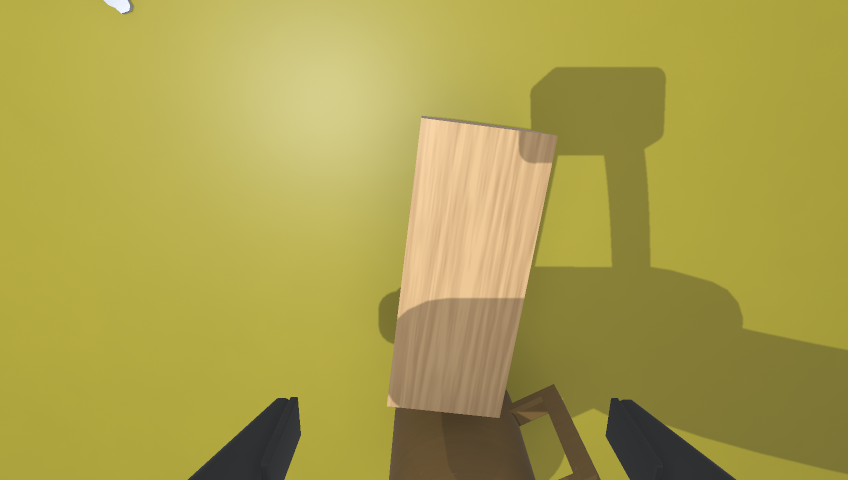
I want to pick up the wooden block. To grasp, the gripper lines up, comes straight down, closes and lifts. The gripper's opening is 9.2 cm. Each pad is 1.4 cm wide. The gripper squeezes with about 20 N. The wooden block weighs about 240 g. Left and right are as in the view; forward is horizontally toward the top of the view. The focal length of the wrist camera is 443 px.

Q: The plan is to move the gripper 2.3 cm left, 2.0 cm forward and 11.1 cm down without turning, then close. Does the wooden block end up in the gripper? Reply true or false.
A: false
